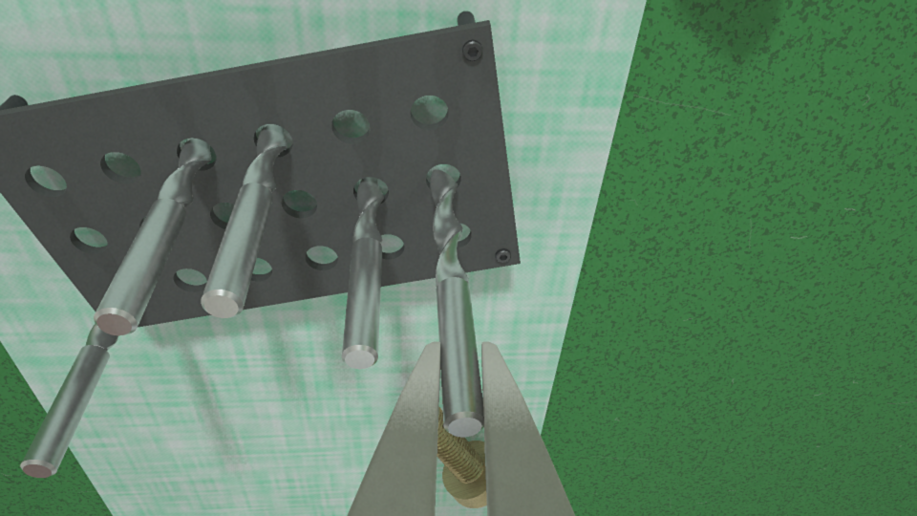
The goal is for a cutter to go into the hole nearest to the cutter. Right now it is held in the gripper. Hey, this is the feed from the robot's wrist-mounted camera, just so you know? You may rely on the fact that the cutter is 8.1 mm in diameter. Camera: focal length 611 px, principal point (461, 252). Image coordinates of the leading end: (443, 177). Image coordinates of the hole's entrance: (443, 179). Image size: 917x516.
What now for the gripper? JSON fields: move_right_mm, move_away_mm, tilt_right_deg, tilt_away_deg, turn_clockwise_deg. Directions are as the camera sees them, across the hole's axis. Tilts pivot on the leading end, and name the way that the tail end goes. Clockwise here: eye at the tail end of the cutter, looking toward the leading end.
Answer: {"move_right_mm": 0.0, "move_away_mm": 0.8, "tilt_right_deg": 0, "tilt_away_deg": 0, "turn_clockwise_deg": 0}
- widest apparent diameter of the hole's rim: 35 px
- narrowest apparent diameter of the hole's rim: 29 px
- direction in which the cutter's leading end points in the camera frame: [-0.07, -0.65, 0.76]
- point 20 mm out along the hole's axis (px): (447, 219)
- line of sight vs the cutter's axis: 33°

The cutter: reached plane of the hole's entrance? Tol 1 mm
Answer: yes
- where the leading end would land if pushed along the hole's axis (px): (443, 177)
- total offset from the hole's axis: 0.8 mm
